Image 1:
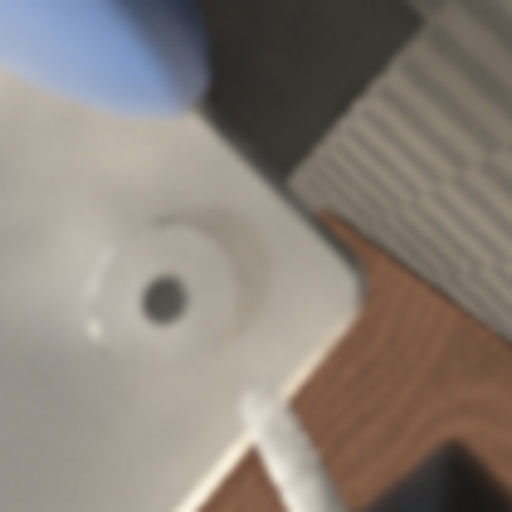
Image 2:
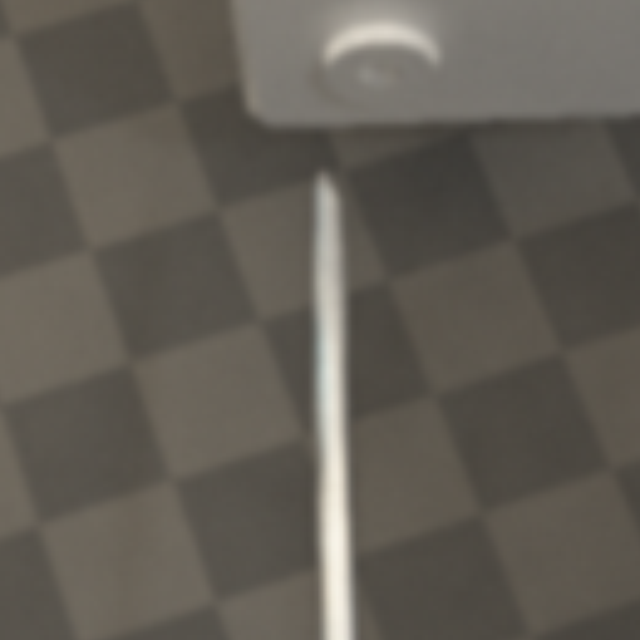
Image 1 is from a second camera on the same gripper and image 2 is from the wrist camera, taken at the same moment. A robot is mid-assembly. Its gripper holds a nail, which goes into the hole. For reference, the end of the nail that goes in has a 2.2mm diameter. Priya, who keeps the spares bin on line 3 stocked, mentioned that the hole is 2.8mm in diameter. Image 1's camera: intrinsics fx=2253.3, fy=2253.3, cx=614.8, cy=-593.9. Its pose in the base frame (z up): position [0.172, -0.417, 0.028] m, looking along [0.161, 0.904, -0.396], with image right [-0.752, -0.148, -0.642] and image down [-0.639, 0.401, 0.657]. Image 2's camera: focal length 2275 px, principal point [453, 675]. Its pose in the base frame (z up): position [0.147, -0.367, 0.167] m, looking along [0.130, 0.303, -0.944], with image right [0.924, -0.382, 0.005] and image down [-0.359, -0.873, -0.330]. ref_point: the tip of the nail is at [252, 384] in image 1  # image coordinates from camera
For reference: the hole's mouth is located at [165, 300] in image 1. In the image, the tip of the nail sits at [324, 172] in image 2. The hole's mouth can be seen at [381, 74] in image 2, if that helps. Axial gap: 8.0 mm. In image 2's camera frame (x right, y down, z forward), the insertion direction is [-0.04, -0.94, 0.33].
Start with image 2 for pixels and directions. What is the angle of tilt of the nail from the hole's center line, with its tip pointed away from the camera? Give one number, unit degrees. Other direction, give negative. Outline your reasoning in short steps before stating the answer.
If it were straight, the nail would be seen about 58° from end-on
It's seen about 52° from end-on
Its tail end leans 58 - 52 = 6° nearer to the camera, so its tip points further from the camera
=> 6
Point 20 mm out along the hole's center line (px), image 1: [253, 382]
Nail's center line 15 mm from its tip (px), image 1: [305, 483]
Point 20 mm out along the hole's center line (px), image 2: [391, 322]
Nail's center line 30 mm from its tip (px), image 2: [336, 544]
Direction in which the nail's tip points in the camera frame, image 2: [-0.05, -0.90, 0.43]
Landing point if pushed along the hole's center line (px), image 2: [321, 76]
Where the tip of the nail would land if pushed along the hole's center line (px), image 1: [217, 351]

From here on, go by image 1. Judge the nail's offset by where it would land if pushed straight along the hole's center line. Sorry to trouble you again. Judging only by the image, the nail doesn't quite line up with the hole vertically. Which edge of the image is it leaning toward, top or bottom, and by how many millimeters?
Bottom, 3.0 mm

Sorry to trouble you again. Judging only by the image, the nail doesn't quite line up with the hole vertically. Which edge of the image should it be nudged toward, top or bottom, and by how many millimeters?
Top, 3.0 mm
